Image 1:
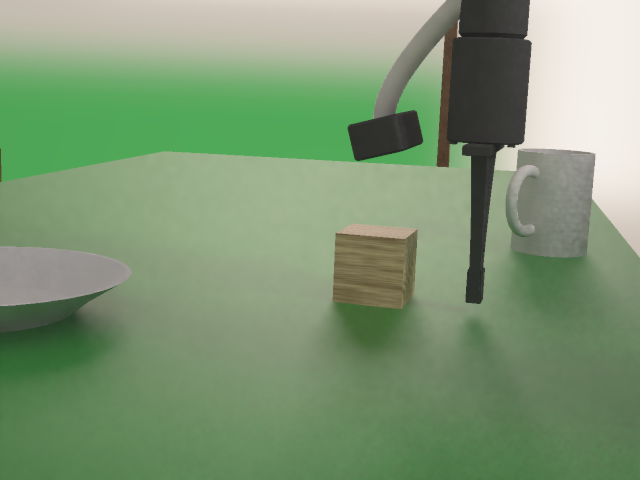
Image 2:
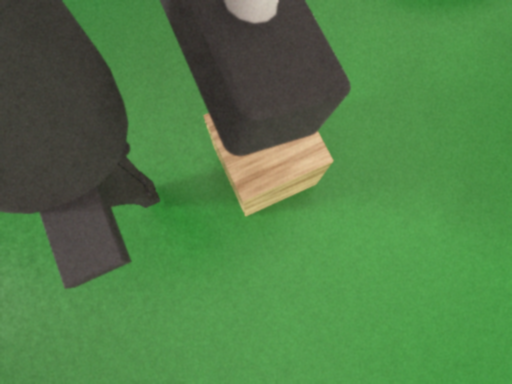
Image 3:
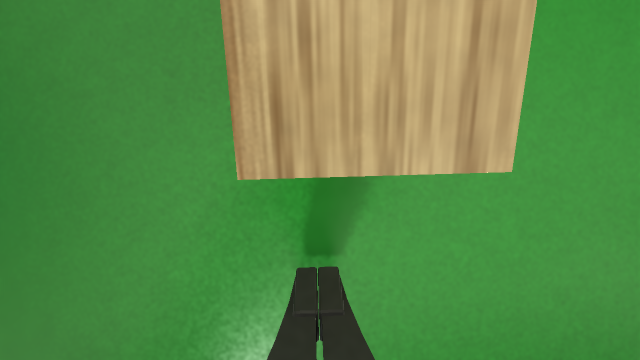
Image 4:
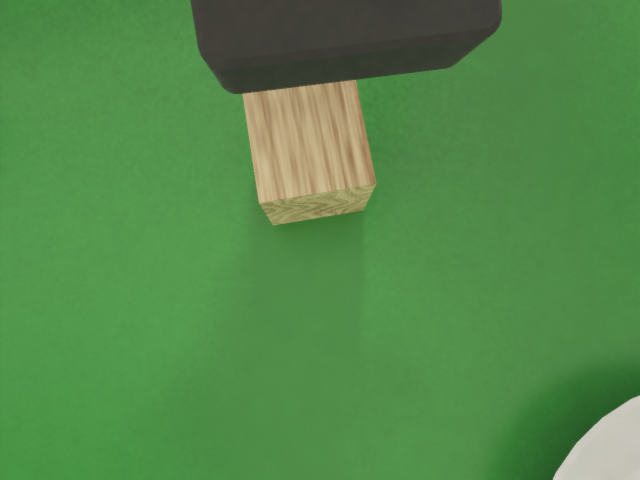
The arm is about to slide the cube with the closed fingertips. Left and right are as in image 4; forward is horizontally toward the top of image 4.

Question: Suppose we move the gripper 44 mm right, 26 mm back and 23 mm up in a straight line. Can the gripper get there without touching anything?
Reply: Yes.
